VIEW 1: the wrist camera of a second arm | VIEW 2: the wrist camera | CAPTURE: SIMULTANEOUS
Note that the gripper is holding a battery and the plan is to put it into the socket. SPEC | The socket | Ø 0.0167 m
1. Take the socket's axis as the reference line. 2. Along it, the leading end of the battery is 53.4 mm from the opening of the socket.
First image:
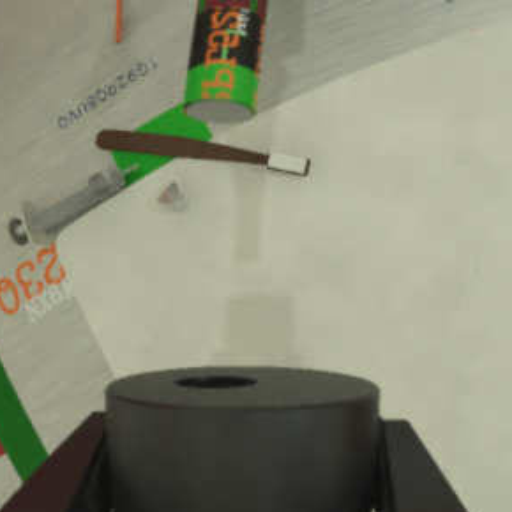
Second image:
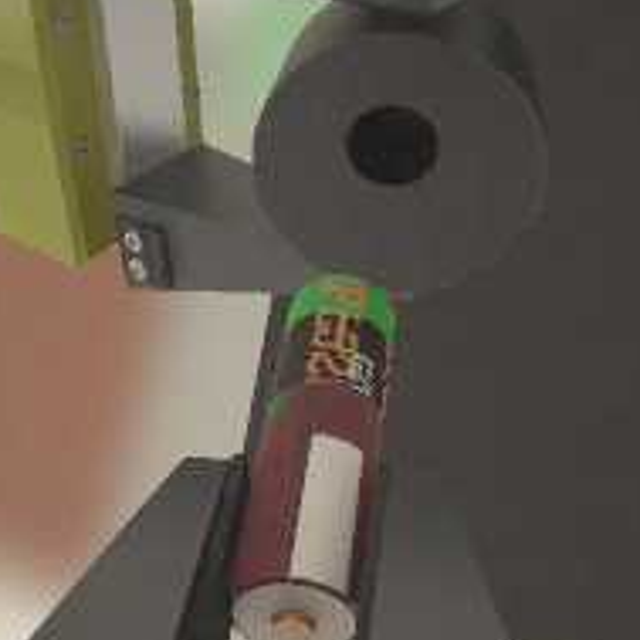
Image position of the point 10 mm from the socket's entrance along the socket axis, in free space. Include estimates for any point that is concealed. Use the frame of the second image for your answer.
(387, 171)

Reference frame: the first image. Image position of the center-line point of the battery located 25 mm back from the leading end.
(231, 8)

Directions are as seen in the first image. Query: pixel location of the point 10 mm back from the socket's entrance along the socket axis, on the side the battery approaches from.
(215, 331)

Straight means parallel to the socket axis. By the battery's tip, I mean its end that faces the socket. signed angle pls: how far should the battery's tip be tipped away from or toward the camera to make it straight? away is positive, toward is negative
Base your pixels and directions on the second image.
+2.5°

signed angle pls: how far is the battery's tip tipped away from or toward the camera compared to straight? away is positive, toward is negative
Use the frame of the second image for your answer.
-2.5°

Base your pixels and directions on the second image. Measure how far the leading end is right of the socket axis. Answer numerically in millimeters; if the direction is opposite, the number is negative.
-2.9

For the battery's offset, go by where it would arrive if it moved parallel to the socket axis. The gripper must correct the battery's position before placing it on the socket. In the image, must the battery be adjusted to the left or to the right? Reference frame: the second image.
To the right

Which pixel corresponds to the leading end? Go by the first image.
(218, 113)

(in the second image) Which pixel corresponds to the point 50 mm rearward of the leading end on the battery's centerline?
(293, 621)

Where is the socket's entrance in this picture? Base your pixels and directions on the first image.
(215, 381)

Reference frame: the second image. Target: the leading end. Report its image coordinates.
(342, 316)

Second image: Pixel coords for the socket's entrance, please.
(392, 146)

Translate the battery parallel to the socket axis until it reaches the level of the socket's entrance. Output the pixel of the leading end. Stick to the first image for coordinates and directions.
(212, 383)

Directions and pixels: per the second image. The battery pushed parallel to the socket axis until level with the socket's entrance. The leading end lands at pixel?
(376, 145)

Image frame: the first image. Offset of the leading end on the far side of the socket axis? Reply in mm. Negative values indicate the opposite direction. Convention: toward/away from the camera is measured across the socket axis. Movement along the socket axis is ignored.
-2.8

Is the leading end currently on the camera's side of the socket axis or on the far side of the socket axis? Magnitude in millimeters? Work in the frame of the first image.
Camera's side, 2.8 mm
